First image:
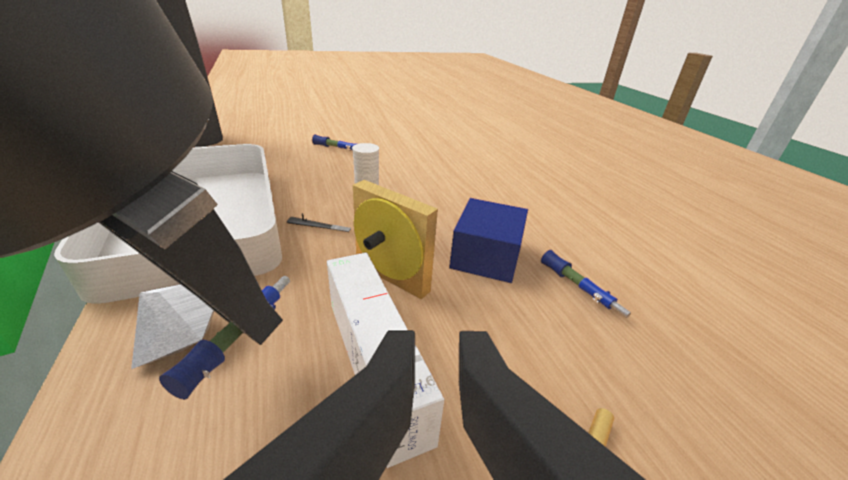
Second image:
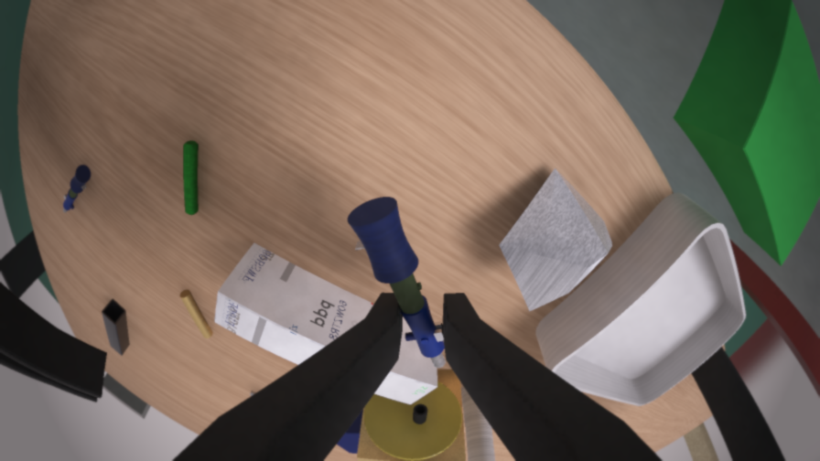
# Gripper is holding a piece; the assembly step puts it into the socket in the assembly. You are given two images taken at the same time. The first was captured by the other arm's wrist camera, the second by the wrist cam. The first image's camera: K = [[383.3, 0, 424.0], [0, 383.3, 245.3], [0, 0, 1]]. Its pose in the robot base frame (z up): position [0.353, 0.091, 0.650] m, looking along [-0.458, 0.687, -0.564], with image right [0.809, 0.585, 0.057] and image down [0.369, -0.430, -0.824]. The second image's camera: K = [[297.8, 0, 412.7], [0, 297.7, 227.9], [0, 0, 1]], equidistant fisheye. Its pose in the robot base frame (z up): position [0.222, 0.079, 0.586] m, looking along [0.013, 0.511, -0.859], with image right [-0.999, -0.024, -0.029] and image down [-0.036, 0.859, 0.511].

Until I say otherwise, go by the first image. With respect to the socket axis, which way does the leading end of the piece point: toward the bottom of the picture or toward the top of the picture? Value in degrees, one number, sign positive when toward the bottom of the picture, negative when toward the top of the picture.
-11
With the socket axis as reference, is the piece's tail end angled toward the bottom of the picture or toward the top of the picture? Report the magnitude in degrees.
11° down
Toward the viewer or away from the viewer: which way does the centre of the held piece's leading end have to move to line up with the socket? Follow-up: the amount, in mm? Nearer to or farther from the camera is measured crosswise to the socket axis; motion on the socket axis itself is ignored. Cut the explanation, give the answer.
0.7 mm toward
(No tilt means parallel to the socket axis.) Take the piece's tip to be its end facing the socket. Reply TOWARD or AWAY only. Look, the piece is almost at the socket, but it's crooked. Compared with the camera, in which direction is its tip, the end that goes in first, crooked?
AWAY
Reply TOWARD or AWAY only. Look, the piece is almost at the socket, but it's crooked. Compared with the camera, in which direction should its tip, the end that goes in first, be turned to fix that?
TOWARD
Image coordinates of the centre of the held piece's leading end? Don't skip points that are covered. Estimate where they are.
(286, 279)
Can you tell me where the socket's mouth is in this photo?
(367, 244)
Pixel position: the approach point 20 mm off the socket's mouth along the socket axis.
(343, 259)
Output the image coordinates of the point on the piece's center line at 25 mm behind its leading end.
(254, 310)
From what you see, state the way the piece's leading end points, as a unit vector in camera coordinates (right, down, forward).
[0.30, -0.50, 0.81]
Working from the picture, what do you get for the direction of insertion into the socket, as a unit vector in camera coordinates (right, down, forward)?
[0.59, -0.43, 0.69]
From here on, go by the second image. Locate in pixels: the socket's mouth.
(420, 409)
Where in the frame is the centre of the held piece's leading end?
(439, 362)
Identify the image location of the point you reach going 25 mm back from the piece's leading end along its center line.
(422, 325)
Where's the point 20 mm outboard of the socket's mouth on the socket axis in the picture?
(422, 393)
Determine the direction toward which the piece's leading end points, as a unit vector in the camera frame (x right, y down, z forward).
[0.29, 0.81, 0.51]
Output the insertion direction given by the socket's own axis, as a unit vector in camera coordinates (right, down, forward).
[-0.02, 0.86, 0.51]
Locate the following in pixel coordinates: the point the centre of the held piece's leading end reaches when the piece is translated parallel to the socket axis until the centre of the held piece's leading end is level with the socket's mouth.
(430, 417)
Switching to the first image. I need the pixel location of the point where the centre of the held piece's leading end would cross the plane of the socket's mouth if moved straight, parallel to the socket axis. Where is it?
(360, 235)
